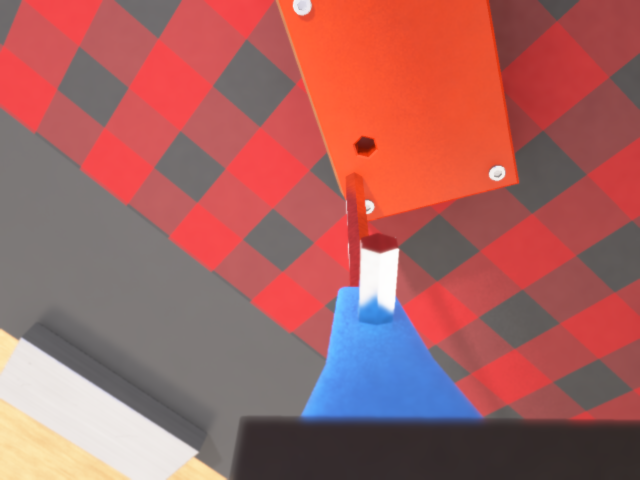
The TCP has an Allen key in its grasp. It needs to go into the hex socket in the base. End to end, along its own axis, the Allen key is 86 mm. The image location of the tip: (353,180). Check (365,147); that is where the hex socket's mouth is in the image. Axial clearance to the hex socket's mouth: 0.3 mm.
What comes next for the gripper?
Tilt the Allen key's rear end 3° left, pivoting on its tip. Roll it 18° counterclockwise, as seen from its rear end. Shift the Allen key 3 mm right and 10 mm closer to the camera. Then guide it straight in.
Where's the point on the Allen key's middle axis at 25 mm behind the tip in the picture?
(357,222)
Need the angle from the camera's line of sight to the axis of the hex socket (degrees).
21
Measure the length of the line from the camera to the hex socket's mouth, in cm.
15.9 cm
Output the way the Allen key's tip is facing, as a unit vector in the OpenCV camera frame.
[0.02, -0.52, 0.85]
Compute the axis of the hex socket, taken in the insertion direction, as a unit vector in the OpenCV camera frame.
[0.07, -0.51, 0.86]
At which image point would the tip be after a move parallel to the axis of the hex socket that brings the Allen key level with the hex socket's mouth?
(353,180)
